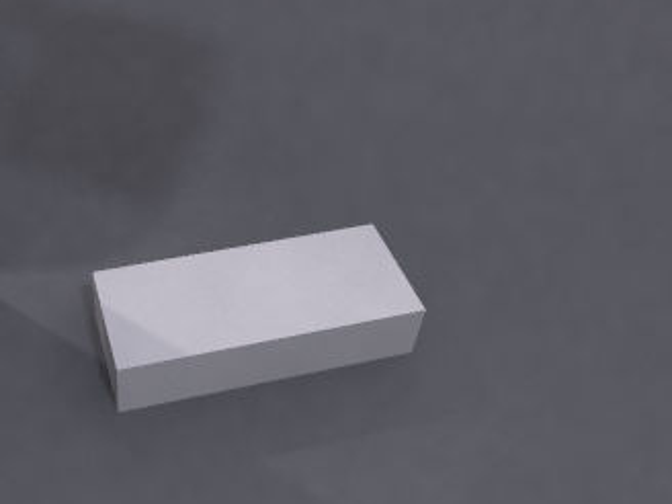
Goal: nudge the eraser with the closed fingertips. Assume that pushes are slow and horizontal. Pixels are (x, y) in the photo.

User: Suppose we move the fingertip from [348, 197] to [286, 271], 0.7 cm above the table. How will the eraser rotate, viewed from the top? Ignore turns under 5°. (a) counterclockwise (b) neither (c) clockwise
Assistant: c
